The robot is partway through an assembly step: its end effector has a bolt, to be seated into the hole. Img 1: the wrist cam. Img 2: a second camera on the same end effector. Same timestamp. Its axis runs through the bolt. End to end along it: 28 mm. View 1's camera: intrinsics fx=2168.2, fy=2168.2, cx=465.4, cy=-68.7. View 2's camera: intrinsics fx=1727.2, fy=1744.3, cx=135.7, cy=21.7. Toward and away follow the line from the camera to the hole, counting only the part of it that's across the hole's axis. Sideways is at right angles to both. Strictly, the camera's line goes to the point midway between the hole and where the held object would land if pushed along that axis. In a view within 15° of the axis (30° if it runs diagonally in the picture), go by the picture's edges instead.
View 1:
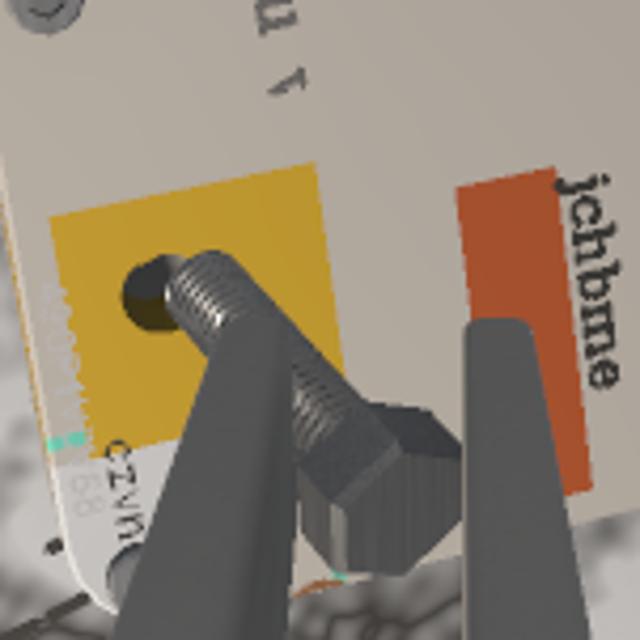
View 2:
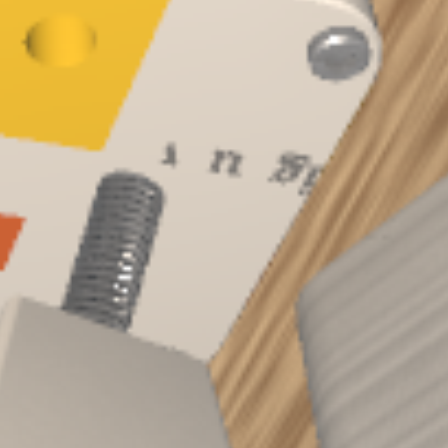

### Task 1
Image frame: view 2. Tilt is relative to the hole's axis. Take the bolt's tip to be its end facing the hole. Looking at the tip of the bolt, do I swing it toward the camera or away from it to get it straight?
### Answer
Away
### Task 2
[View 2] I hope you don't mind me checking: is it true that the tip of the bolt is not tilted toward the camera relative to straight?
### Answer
No
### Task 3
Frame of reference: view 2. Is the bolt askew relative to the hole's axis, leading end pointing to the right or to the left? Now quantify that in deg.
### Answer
19.1° right
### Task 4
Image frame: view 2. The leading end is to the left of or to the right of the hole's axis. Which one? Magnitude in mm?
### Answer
5.1 mm right
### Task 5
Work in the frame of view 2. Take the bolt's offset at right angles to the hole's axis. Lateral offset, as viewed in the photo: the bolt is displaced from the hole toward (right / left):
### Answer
Right
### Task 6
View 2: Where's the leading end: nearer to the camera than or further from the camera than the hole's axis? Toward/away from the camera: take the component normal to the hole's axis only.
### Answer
further
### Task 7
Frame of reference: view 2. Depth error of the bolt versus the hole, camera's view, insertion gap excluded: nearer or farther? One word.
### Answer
farther
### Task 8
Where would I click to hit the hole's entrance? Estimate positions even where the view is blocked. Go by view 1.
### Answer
[163, 293]
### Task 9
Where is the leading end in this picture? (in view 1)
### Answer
[201, 285]
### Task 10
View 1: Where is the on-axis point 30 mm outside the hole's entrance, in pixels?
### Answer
[234, 452]
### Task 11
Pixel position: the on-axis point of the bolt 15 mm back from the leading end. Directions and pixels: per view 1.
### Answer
[303, 400]
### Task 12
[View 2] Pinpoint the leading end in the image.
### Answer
[132, 189]
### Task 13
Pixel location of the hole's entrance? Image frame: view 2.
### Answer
[61, 41]
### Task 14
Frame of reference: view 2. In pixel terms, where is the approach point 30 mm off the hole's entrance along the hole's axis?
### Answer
[80, 311]
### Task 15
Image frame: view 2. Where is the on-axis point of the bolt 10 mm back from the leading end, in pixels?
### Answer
[102, 291]
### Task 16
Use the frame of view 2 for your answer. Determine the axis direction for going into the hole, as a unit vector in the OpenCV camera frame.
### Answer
[-0.08, -0.69, 0.72]
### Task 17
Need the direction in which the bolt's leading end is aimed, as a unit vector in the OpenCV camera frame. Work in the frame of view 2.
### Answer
[0.24, -0.77, 0.59]
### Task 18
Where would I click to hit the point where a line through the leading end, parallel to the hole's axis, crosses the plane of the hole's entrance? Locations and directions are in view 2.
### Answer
[119, 61]
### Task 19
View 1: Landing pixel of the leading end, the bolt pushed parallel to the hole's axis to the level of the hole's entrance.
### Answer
[167, 218]
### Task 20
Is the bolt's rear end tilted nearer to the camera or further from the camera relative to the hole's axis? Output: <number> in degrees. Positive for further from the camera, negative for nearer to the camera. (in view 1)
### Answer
18.4
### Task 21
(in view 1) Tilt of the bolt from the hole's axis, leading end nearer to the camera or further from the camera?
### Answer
nearer
